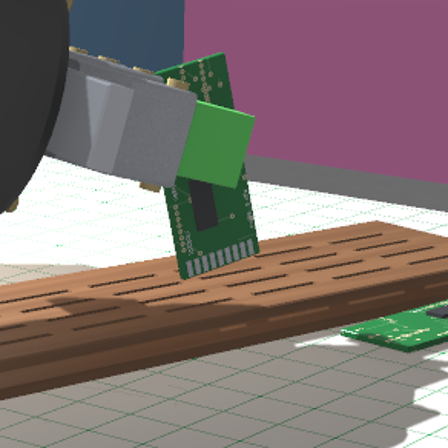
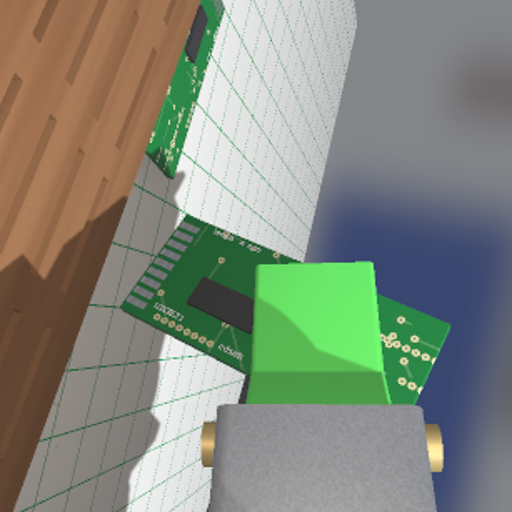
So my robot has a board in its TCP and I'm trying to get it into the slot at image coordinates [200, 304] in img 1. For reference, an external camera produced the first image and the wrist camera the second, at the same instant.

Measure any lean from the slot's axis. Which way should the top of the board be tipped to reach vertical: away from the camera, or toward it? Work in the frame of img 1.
away
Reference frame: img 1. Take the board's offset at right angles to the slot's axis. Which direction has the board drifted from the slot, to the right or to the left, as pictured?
It has drifted to the right.
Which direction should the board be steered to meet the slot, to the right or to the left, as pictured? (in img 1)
It should be steered to the left.
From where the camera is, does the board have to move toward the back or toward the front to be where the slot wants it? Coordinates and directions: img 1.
back
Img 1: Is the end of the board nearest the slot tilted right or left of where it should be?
right
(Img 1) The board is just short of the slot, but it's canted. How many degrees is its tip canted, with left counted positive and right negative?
-11.3°
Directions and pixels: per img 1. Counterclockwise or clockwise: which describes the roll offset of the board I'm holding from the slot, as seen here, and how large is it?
Clockwise, 11.2°.
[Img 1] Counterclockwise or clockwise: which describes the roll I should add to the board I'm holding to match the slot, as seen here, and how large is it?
Counterclockwise, 11.2°.
